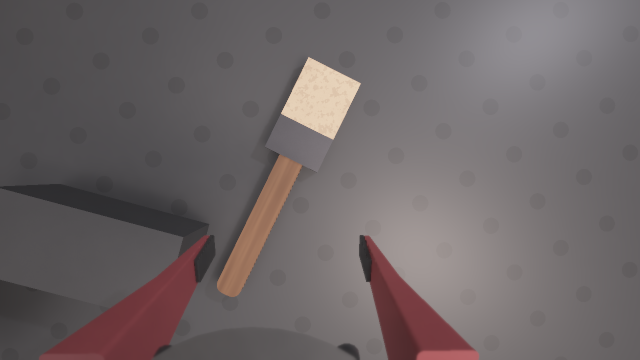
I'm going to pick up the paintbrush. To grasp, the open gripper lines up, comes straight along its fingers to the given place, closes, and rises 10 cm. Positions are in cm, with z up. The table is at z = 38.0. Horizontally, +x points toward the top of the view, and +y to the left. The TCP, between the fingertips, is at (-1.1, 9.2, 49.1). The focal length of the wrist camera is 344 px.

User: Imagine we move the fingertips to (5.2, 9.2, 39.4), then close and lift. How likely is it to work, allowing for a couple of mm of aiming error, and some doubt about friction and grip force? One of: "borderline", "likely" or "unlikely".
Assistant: unlikely

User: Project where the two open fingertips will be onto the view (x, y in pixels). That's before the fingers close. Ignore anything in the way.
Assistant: (253, 127) and (340, 128)

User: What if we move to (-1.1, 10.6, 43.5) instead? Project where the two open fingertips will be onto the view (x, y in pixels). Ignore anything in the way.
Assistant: (218, 225) and (323, 225)

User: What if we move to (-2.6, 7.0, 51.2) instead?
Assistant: (259, 295) and (425, 295)

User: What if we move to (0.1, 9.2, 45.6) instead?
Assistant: (233, 208) and (350, 208)

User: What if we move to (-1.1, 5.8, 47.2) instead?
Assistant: (297, 236) and (424, 236)
